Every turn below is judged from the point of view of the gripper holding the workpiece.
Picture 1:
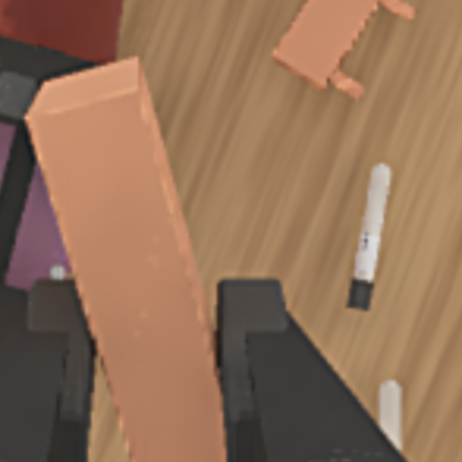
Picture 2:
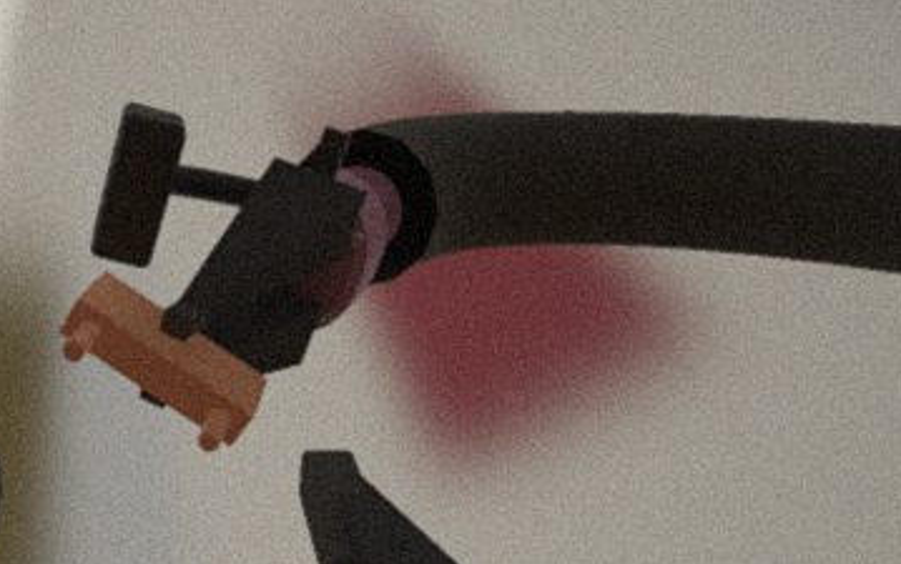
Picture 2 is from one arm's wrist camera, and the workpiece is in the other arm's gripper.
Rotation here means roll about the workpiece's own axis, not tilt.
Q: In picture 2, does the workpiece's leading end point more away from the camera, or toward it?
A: toward

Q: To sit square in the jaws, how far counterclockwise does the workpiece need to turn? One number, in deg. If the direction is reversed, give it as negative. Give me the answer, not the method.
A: -15
